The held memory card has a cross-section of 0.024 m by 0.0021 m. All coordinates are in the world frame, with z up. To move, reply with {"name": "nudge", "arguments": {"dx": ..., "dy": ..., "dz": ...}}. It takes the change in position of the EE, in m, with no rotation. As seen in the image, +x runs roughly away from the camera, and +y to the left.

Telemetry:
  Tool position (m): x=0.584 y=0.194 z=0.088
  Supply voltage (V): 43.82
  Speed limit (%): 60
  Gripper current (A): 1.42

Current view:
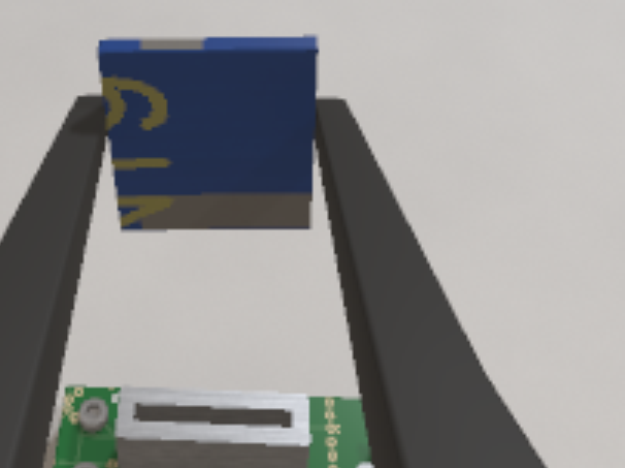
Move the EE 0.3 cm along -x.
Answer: {"name": "nudge", "arguments": {"dx": -0.003, "dy": 0.000, "dz": 0.000}}
